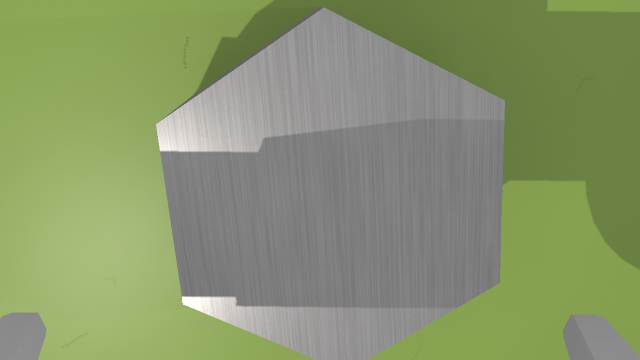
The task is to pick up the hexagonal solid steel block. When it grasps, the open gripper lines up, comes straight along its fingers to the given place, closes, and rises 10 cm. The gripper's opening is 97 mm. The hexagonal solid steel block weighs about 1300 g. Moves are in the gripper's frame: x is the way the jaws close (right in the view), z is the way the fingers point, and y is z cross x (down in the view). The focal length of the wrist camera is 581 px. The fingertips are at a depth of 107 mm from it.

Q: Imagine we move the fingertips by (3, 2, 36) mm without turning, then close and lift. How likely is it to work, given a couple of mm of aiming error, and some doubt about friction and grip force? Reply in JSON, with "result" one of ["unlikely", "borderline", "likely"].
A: {"result": "likely"}
